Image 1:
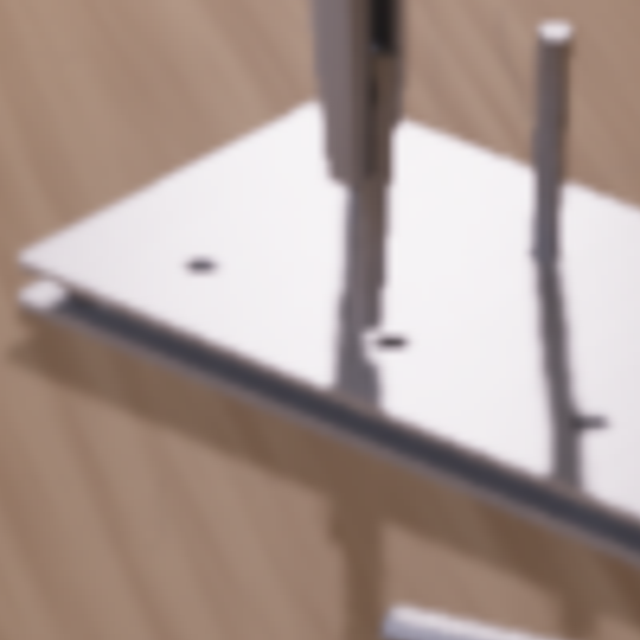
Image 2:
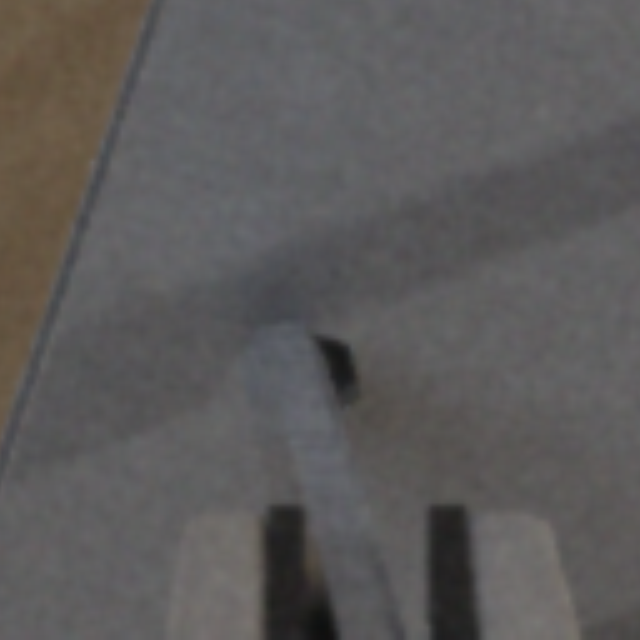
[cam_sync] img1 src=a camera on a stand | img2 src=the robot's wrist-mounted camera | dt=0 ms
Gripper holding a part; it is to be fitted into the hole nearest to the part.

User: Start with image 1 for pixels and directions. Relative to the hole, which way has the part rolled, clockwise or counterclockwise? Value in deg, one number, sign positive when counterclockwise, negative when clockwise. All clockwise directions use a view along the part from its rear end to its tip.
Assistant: 19

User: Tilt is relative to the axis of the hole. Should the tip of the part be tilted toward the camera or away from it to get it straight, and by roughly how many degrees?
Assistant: Away from the camera, 3°

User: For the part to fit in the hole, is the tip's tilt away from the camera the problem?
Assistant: No

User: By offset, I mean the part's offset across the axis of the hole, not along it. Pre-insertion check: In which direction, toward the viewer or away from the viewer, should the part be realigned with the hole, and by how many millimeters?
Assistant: Away from the viewer, 1 mm

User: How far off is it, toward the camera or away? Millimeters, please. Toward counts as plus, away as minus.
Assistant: +1 mm
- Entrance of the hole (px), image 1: [392, 342]
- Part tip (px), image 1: [368, 327]
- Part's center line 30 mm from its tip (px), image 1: [384, 65]
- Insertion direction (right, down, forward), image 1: [-0.06, 0.83, 0.55]
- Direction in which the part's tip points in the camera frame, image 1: [-0.10, 0.86, 0.50]
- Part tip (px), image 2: [281, 357]
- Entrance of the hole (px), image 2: [312, 381]
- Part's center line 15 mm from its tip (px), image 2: [331, 547]
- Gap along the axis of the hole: 2 mm
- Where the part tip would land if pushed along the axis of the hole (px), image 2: [278, 334]
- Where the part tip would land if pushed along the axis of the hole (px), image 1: [368, 345]

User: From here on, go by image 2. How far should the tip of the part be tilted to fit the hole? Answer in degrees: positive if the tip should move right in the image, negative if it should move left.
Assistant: +4°

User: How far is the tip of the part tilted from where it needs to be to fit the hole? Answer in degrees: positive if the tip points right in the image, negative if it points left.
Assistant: -4°
